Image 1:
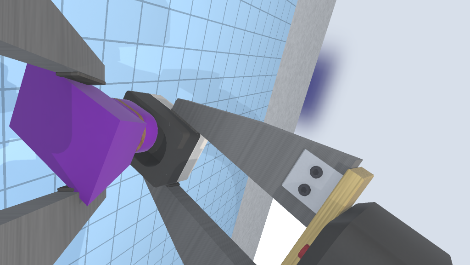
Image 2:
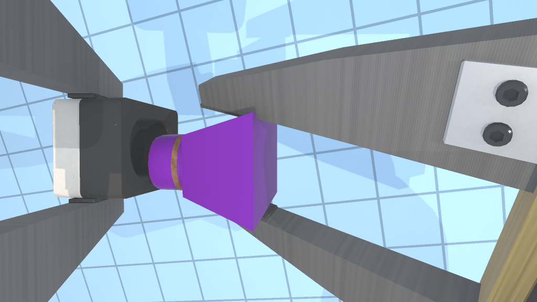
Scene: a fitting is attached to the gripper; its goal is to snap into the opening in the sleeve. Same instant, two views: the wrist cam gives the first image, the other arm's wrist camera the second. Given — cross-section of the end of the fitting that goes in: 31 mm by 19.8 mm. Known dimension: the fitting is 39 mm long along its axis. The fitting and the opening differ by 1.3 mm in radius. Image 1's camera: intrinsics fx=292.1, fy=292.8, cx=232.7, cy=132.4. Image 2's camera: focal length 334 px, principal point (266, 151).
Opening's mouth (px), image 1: (141, 137)
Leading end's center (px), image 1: (135, 125)
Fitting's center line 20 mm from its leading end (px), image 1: (100, 124)
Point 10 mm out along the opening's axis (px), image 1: (125, 138)
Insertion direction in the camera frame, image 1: [0.47, -0.01, 0.88]
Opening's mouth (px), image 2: (154, 148)
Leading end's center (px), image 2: (167, 160)
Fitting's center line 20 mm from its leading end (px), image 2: (218, 161)
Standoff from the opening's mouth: 0.3 cm
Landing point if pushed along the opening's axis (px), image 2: (159, 160)
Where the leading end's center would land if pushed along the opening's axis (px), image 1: (140, 125)
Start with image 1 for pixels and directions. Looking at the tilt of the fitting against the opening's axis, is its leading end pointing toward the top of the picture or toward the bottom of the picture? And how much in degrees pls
Down, 0.5°
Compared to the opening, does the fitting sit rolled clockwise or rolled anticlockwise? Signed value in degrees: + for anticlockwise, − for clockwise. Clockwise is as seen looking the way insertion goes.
3.5
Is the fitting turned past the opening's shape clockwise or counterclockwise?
counterclockwise
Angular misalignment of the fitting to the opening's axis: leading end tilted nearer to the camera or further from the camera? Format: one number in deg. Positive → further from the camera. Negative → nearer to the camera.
0.5
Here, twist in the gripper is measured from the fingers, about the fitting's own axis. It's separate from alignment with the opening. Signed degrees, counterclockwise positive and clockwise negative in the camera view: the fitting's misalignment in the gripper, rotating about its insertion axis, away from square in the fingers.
-29.2°
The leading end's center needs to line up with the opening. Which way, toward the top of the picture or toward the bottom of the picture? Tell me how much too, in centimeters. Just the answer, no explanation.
Down, 0.6 cm
